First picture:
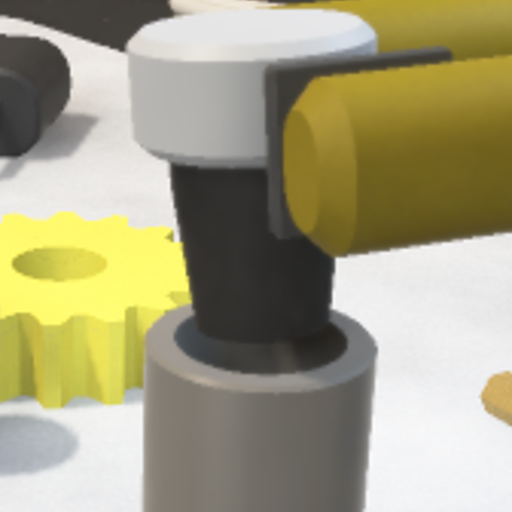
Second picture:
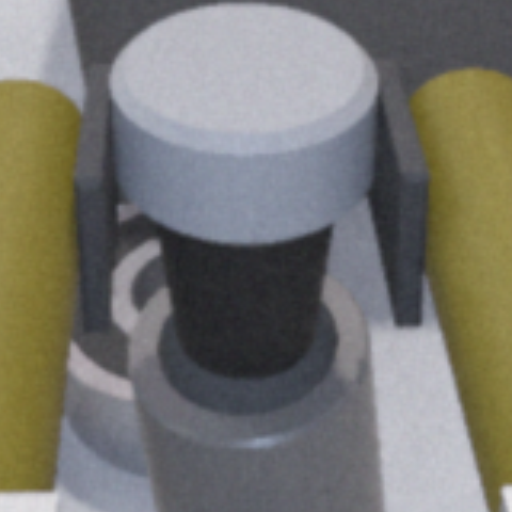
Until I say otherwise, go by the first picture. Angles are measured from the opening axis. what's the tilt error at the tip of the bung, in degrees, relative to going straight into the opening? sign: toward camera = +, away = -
+4°
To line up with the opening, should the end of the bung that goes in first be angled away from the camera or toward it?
away
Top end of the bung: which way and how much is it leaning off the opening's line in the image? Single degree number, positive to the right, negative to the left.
-5°
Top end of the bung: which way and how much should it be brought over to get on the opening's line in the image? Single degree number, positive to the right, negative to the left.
5°
